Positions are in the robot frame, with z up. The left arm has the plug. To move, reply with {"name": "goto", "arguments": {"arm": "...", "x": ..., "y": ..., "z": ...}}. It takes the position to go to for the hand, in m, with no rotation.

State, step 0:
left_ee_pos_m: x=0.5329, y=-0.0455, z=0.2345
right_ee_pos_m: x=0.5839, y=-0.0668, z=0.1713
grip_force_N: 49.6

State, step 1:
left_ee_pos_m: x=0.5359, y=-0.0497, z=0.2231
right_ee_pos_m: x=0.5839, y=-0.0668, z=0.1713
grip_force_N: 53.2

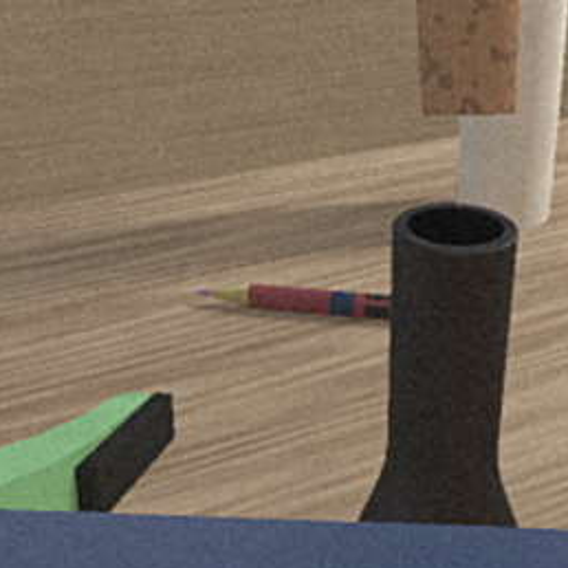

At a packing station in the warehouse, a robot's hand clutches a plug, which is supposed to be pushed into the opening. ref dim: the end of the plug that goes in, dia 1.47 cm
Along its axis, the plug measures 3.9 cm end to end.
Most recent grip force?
53.2 N
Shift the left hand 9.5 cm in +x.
{"name": "goto", "arguments": {"arm": "left", "x": 0.6309, "y": -0.0497, "z": 0.2231}}
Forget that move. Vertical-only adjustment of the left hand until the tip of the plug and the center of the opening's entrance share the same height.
{"name": "goto", "arguments": {"arm": "left", "x": 0.5359, "y": -0.0497, "z": 0.2063}}
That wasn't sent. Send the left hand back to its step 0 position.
{"name": "goto", "arguments": {"arm": "left", "x": 0.5329, "y": -0.0455, "z": 0.2345}}
